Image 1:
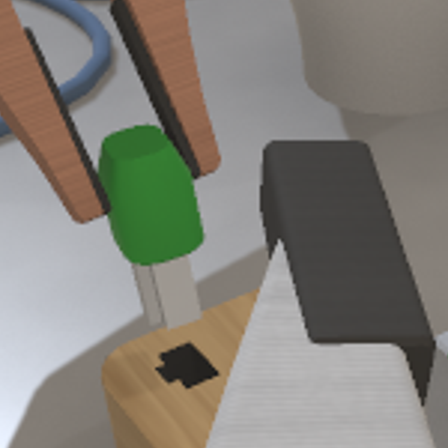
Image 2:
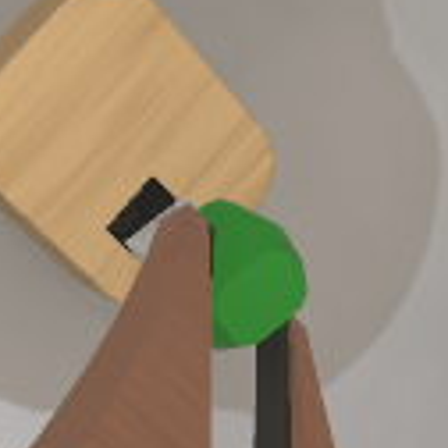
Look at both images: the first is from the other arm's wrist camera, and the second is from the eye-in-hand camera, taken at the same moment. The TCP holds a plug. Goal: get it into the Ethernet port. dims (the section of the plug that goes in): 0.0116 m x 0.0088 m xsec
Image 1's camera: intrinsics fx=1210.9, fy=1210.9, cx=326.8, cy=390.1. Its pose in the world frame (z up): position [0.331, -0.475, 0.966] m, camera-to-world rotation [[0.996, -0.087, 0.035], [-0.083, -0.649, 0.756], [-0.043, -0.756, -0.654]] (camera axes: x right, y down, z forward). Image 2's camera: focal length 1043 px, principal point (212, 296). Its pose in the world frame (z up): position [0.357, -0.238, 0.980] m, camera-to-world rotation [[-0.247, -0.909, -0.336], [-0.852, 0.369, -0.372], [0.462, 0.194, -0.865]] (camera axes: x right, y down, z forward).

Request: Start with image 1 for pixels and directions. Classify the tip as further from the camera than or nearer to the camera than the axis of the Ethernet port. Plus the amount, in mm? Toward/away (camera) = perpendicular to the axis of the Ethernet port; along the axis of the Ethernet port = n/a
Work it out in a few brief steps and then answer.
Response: Image 1: tip at (176, 310), Ethernet port at (188, 364)
Image 2: tip at (164, 235), Ethernet port at (143, 216)
Let g be the gap along the axis, d the offset away from image 1's camera, and s the offset to the right in image 1
s ≈ -0.8 mm
In image 1 it looks 10.2 mm out along the axis: 0.78 g + 0.63 d = 10.2
In image 2 it looks 4.0 mm out along the axis: 0.42 g - 0.68 d - 0.6 s = 4.0
Solving: g = 11.5 mm, d = 1.9 mm
Answer: 1.9 mm further
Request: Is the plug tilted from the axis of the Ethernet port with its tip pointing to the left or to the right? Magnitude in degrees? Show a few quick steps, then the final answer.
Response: Tip at (176, 310)
30 mm back along its center line: (140, 161)
If it were straight, that would be at (153, 166)
The difference has a component of 12.5 px to the left
At about 6.01 px/mm, that's 12.5 / 6.01 = 2.1 mm
Its back end leans asin(2.1 / 30) = 4° that way, so its tip points to the right
Answer: 4 degrees right
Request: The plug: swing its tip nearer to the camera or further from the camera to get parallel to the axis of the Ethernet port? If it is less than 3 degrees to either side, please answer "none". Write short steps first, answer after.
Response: If it were straight, the plug would be seen about 54° from end-on
It's seen about 59° from end-on
Its back end leans 59 - 54 = 5° further from the camera, so its tip points nearer to the camera
Answer: Further
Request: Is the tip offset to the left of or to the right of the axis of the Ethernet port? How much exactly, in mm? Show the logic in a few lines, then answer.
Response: Tip at (176, 310), Ethernet port at (188, 364)
Gap along the axis ≈ 11.5 mm
Pushed straight in, it lands at (183, 358)
Its miss has a component of 4.2 px to the left
Scale that way ≈ 5.33 px/mm
Offset = 4.2 / 5.33 = 0.8 mm
Answer: 0.8 mm left
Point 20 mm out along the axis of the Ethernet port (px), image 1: (175, 277)
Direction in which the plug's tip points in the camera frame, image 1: [0.13, 0.79, 0.60]
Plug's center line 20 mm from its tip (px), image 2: (217, 269)
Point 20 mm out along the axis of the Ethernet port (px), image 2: (197, 233)
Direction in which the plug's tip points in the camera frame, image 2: [-0.41, -0.29, 0.86]
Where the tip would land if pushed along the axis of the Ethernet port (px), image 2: (134, 225)
